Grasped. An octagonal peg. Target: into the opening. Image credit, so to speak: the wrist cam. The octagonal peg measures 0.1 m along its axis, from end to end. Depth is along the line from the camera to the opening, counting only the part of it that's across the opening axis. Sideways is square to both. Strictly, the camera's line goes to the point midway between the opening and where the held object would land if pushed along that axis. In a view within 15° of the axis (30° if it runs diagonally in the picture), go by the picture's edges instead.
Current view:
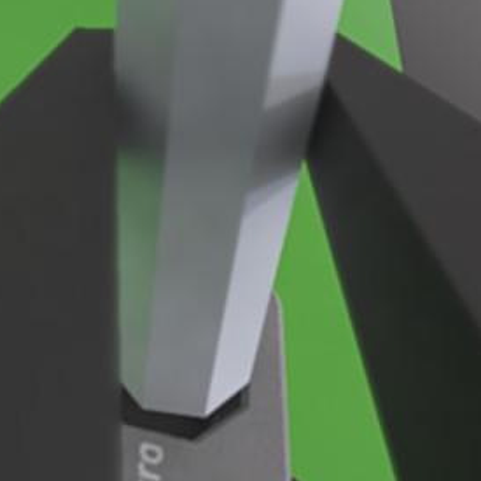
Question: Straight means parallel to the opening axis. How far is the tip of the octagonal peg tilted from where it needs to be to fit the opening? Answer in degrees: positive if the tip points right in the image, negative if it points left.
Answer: +7°

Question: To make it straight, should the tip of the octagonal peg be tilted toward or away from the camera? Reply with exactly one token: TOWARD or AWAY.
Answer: TOWARD

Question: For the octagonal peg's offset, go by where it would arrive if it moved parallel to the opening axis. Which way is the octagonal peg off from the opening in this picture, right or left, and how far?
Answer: Right, 1 mm
